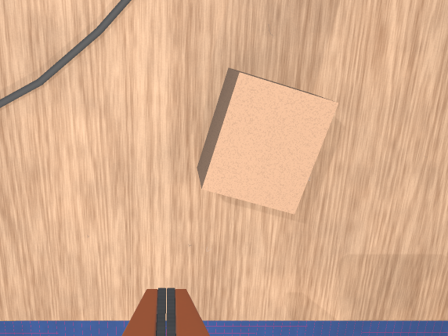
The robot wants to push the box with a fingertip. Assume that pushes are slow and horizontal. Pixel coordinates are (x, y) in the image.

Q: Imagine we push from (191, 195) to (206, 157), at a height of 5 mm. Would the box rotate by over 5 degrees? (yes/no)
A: yes

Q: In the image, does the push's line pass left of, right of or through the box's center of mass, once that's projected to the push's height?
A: Left of it

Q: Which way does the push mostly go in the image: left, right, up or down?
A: up
